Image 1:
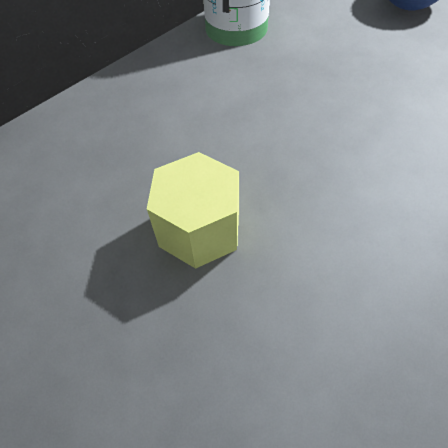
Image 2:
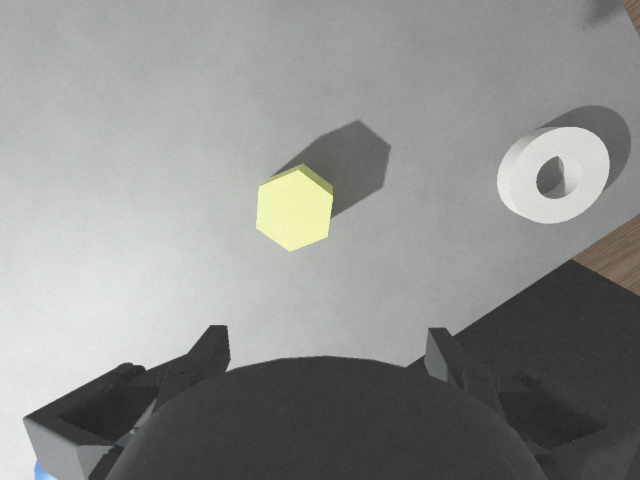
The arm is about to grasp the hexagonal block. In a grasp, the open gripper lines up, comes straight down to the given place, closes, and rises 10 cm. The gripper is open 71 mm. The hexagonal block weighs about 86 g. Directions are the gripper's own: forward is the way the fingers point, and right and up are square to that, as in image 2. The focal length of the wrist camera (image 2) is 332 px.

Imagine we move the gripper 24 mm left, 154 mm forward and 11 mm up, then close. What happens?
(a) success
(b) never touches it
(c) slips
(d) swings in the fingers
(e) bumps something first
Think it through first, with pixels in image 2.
Open fingertips: (252, 210) and (342, 211)
Their height above the table: 11 mm
Way in: clear.
The fingers overlap it by 31 mm from their tips.
Width at the pads: 52 mm
Once gripped, the pads press on it head-on.
Weight: about 86 g
Center of mass: (296, 205), 7 mm horizontally from the middle of where it's gripped
The pads can hold that.
Answer: a

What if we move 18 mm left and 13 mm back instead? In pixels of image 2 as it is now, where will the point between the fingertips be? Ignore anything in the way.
(271, 366)

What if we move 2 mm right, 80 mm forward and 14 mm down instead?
(330, 280)

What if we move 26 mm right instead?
(400, 344)

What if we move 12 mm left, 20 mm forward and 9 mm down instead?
(300, 331)
